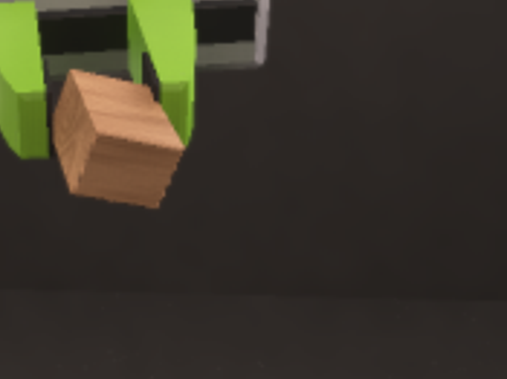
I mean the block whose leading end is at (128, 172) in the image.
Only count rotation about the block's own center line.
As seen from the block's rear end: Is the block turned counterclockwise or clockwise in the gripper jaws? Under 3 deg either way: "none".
counterclockwise
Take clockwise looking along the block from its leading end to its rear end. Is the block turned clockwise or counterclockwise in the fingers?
clockwise
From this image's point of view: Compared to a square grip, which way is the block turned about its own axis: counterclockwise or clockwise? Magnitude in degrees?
clockwise, 21 deg
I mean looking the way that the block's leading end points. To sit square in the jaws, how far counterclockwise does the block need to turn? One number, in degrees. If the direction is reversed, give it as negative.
-21
